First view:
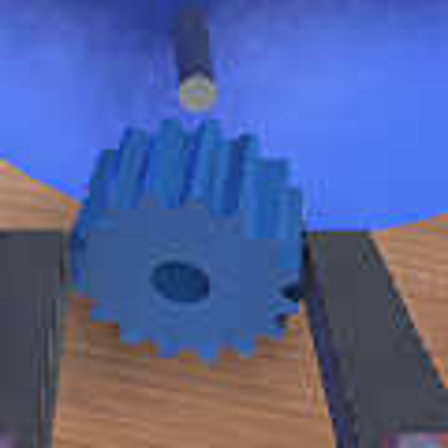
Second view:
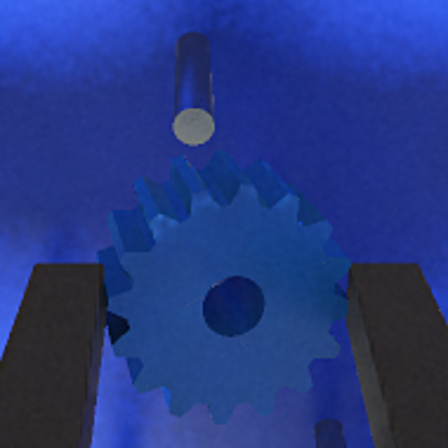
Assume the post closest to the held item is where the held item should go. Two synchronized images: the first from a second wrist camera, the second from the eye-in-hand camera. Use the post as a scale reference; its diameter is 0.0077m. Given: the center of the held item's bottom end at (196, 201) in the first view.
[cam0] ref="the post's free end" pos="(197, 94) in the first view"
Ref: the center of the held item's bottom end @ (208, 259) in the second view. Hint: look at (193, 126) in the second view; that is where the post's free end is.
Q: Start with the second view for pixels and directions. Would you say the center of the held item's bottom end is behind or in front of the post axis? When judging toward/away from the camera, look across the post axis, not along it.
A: Behind
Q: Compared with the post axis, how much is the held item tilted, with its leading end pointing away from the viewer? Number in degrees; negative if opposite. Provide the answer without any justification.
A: +12
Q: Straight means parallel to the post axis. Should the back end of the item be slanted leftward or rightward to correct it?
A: It should be slanted leftward.
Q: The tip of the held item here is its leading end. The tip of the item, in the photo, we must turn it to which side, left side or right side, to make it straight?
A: right
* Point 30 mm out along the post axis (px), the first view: (206, 176)
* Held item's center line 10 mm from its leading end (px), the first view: (186, 250)
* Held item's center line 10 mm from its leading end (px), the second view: (223, 287)
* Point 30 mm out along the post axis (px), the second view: (194, 213)
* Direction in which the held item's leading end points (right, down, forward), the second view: [-0.19, -0.16, 0.97]
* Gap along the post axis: 40 mm
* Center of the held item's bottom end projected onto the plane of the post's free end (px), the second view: (204, 134)
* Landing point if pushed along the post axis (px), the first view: (187, 86)
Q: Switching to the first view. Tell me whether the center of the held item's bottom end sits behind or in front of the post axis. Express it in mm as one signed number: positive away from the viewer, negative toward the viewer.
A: -2
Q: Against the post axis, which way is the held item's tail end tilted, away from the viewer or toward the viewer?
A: Away
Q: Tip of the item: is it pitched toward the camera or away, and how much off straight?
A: Toward, 11°
